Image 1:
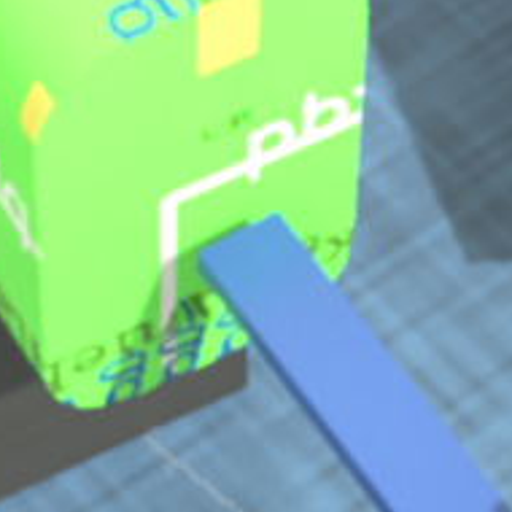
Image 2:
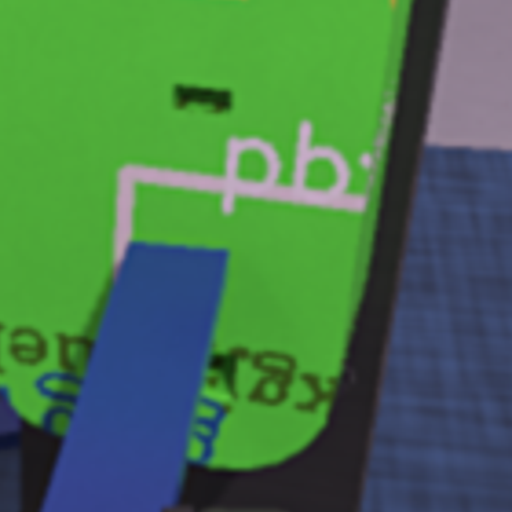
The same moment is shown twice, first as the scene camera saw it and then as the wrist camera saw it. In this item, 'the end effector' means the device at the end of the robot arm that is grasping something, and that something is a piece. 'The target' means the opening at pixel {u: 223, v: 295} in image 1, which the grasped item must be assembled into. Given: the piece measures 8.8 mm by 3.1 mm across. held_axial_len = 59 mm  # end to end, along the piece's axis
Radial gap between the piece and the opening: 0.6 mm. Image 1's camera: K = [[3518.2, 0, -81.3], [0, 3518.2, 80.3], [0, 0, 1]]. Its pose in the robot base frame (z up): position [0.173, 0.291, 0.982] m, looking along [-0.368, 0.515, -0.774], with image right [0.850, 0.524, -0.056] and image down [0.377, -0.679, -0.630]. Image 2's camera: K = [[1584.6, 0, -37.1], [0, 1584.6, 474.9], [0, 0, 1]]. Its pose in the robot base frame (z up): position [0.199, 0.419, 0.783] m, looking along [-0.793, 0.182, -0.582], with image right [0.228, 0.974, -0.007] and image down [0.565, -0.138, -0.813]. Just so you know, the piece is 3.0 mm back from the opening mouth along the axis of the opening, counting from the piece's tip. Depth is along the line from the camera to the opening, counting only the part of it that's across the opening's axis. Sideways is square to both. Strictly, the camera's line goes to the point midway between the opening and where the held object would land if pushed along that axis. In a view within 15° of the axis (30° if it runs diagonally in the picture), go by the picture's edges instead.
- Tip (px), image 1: [237, 240]
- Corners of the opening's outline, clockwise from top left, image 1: [177, 302], [269, 261], [268, 288], [177, 329]
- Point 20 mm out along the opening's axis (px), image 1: [330, 449]
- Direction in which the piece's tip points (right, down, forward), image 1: [-0.52, -0.71, 0.48]
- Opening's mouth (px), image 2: [179, 368]
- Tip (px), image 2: [177, 260]
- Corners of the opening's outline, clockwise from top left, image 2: [127, 339], [234, 357], [230, 397], [125, 379]
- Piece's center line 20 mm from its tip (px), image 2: [140, 400]
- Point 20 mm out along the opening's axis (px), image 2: [127, 488]
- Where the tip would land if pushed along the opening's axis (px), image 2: [185, 245]
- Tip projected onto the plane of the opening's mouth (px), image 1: [221, 217]
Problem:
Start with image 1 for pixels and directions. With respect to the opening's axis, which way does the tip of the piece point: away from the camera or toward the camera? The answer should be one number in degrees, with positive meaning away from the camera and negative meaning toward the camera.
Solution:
-7
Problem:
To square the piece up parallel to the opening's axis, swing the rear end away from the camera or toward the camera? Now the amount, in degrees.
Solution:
Toward, 7°
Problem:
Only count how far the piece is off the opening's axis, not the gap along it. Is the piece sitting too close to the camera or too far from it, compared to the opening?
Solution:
Too close
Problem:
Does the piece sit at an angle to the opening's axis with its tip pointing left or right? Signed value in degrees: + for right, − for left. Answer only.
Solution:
-2
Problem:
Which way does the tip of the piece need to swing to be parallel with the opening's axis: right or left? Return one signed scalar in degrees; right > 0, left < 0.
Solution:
2
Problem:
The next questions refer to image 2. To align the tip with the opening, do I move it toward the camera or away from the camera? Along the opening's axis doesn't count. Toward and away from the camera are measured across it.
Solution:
Away
